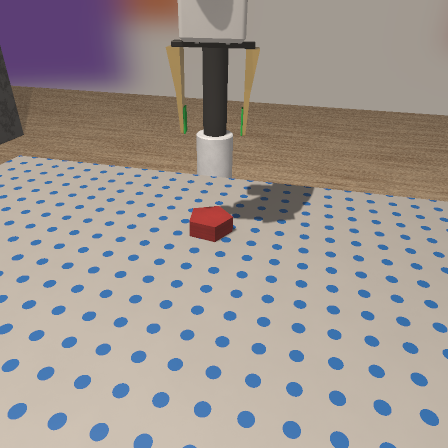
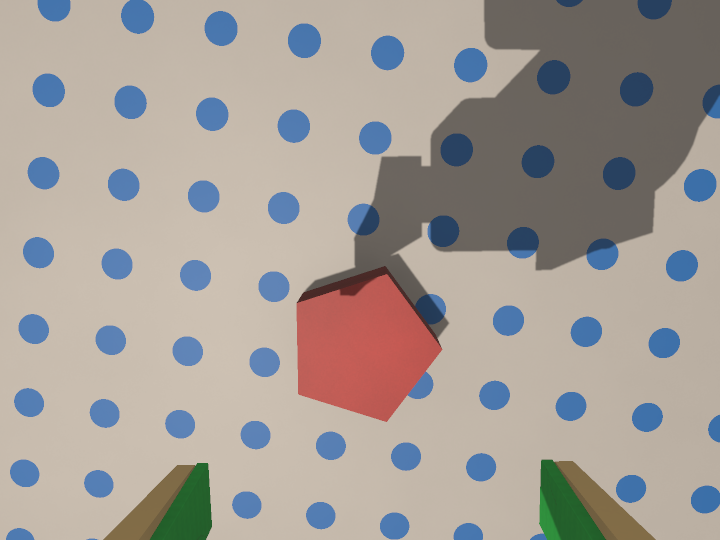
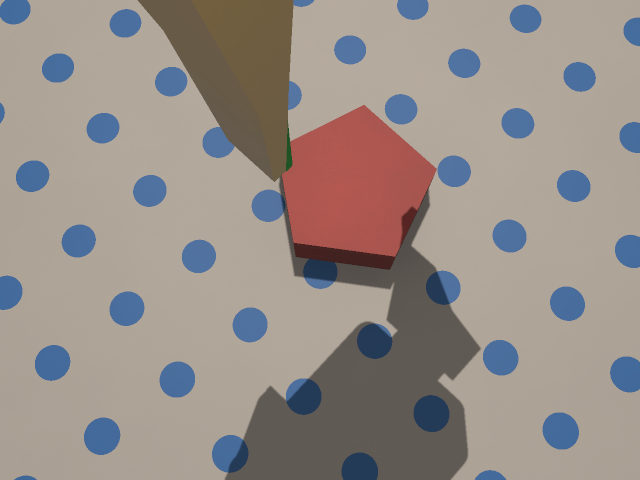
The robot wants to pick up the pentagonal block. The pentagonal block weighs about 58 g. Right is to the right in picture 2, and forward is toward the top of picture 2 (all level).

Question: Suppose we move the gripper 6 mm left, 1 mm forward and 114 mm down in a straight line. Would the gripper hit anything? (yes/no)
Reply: no
